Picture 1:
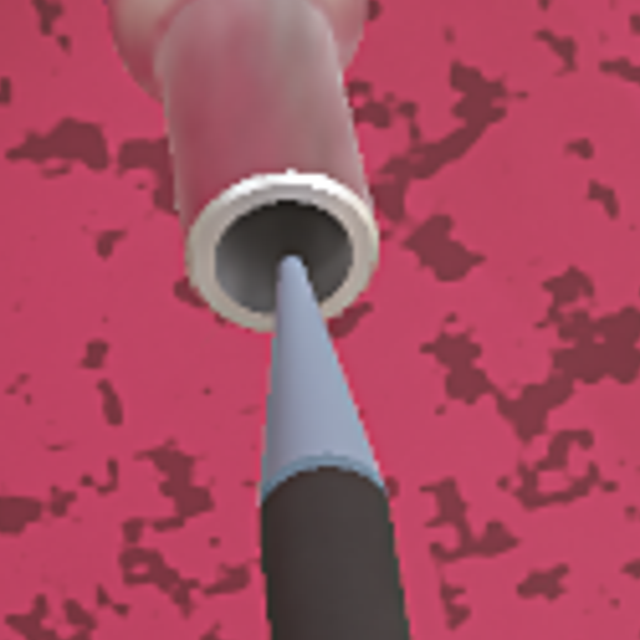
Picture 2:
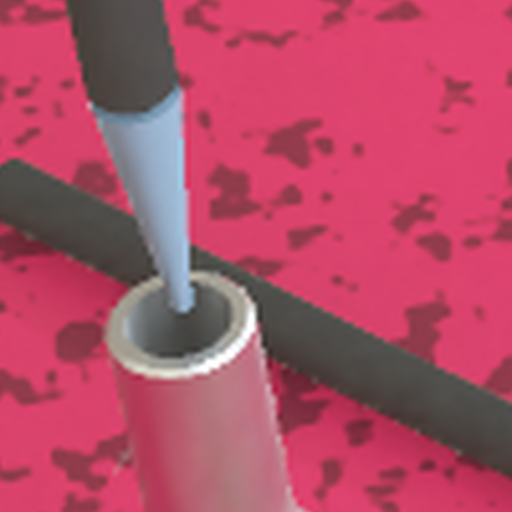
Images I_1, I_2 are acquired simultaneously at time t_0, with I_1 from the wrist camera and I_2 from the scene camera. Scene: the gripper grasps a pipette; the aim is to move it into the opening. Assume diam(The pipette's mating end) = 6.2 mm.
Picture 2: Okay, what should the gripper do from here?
It's lined up and straight, so guide it straight in.
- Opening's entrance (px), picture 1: [283, 258]
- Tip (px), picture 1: [290, 266]
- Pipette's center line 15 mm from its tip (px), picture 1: [314, 447]
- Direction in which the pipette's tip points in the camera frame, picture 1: [-0.12, -0.58, 0.81]
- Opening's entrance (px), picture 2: [179, 320]
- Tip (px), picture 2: [182, 306]
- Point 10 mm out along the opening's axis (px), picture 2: [156, 213]
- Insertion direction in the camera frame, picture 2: [0.12, 0.71, 0.69]
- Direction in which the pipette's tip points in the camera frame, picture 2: [0.13, 0.73, 0.67]
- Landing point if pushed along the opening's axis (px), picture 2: [185, 321]
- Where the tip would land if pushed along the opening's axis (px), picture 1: [288, 251]
